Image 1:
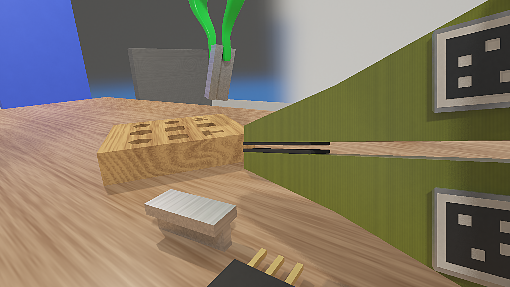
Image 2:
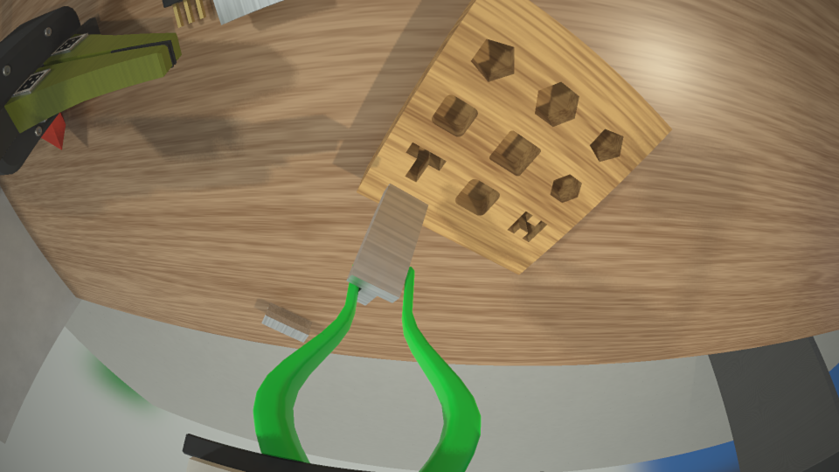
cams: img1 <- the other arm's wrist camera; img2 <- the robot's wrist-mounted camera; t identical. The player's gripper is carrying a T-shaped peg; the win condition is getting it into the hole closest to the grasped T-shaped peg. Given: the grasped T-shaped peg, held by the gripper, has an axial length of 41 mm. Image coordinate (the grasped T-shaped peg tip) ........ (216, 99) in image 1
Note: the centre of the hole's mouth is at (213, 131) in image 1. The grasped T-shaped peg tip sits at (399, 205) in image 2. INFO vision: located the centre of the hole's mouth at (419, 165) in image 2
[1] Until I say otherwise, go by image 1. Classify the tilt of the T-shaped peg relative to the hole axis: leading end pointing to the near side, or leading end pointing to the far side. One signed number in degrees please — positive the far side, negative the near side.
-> -1
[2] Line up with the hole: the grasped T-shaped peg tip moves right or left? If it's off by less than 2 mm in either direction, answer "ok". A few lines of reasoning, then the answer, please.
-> Leading end at (216, 99), hole at (213, 131)
Gap along the axis ≈ 27.8 mm
Pushed straight in, it lands at (219, 132)
Its miss has a component of 5.7 px right
Scale that way ≈ 1.19 px/mm
Offset = 5.7 / 1.19 = 4.8 mm
So: Left
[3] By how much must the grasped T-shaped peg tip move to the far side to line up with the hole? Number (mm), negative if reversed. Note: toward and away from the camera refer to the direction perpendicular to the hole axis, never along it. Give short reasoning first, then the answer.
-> Image 1: leading end at (216, 99), hole at (213, 131)
Image 2: leading end at (399, 205), hole at (419, 165)
Let g be the gap along the axis, d the offset away from image 1's camera, and s the offset to the right in image 1
s ≈ 4.8 mm
In image 1 it looks 26.4 mm out along the axis: 0.97 g + 0.24 d = 26.4
In image 2 it looks -4.7 mm across the axis (right is positive): 0.84 d - 0.54 s = -4.7
Solving: g = 27.8 mm, d = -2.5 mm
So: +2.5
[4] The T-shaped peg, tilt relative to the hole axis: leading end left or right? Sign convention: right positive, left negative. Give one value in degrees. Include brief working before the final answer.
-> Leading end at (216, 99)
30 mm back along its center line: (222, 61)
If it were straight, that would be at (213, 60)
The difference has a component of 8.7 px right
At about 1.28 px/mm, that's 8.7 / 1.28 = 6.8 mm
Its back end leans asin(6.8 / 30) = 13° that way, so its leading end points left
So: -13
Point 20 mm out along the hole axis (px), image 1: (211, 108)
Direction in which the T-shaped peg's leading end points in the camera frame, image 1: [-0.18, 0.95, 0.24]
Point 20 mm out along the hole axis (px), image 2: (414, 190)
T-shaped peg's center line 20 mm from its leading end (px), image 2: (384, 245)
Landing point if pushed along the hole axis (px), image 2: (408, 169)
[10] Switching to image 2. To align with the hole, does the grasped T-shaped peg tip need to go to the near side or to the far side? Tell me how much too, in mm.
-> Near side, 2.9 mm
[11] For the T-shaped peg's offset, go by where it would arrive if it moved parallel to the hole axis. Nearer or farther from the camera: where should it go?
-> nearer
